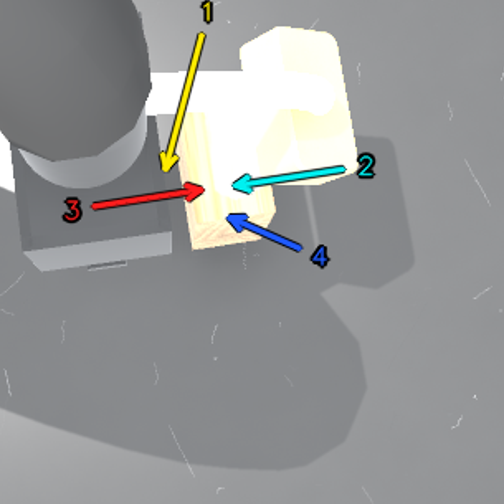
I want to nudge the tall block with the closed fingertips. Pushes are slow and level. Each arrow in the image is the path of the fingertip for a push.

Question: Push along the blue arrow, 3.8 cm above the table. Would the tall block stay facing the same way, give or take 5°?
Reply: No.
